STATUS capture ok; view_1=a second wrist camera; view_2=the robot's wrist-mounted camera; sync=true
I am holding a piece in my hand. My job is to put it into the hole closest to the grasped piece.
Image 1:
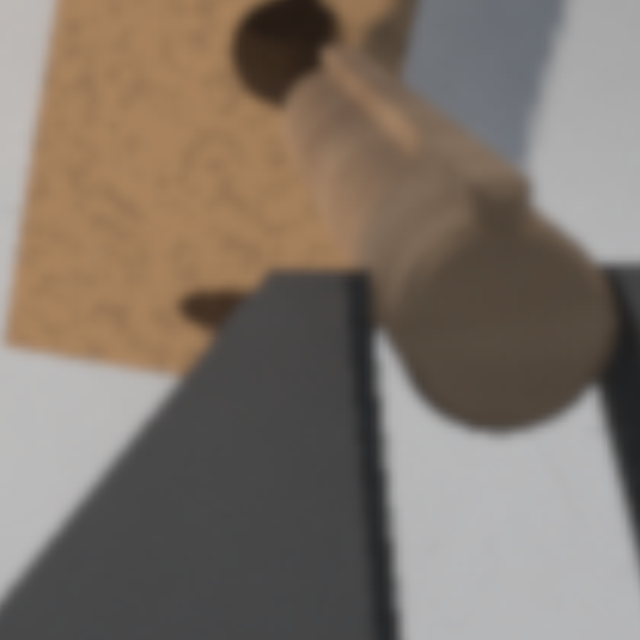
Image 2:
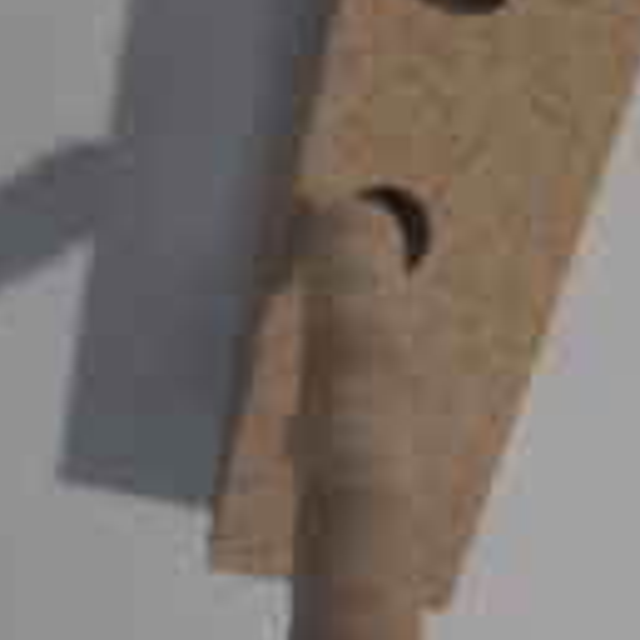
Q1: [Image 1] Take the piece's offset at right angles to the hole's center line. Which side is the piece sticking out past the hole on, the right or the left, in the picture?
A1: right

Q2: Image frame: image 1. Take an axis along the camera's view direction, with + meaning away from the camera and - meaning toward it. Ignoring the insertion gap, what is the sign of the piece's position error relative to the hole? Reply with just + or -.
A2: +

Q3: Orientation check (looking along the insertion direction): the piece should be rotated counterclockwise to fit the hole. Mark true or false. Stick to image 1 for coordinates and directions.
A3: False

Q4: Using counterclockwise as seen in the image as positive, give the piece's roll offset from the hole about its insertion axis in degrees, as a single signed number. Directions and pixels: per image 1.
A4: 12

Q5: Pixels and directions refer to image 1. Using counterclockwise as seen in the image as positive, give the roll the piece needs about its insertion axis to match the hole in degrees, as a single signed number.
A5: -12

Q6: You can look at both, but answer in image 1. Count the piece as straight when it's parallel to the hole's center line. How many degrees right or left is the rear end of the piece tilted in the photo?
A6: 4° right.

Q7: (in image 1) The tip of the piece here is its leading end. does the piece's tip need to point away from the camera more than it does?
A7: no

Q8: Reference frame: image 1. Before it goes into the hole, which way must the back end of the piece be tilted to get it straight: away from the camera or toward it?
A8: The back end must be tilted 11° away from the camera.
